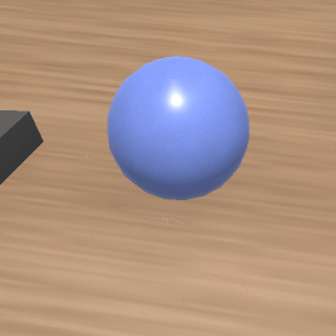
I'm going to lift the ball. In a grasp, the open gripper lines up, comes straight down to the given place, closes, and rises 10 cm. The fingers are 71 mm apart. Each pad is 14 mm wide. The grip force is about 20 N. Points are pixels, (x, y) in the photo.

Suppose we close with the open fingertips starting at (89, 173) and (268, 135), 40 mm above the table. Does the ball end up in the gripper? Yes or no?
No
